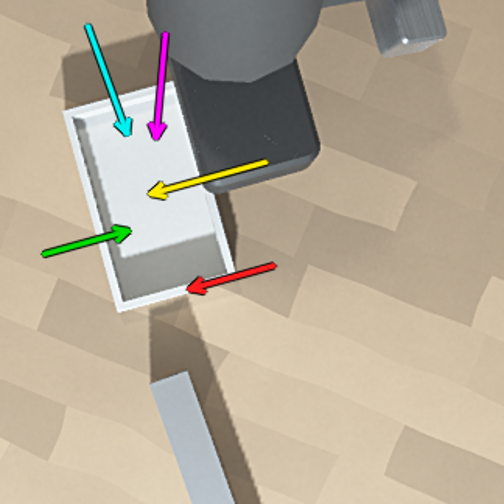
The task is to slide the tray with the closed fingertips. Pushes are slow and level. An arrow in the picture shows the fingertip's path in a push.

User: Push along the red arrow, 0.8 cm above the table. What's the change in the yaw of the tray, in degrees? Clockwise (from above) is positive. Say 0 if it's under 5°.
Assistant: 19
